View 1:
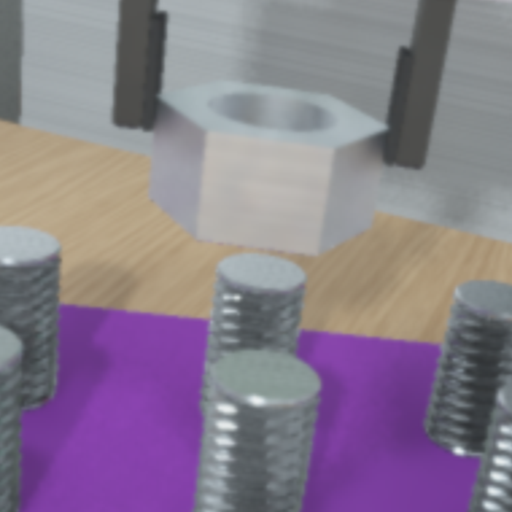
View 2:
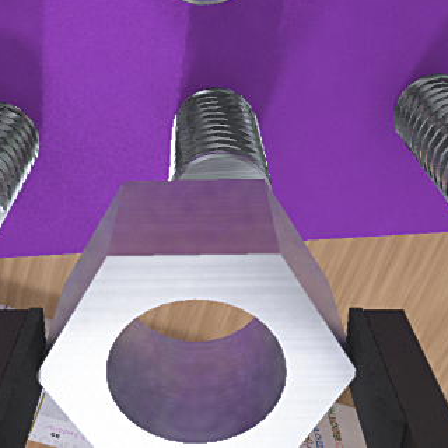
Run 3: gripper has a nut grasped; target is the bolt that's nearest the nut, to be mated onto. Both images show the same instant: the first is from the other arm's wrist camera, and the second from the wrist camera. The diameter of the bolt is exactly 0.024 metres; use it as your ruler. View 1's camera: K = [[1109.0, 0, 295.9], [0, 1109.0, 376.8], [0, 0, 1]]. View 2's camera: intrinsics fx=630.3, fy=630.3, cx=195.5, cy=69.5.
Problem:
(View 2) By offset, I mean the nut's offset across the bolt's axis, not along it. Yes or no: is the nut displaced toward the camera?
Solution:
Yes
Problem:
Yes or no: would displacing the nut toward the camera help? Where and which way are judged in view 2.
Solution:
No
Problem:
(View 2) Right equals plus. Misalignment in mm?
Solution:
-5 mm
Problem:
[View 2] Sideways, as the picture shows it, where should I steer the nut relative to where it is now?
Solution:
Further right
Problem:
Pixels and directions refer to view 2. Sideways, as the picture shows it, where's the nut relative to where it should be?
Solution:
Too far left
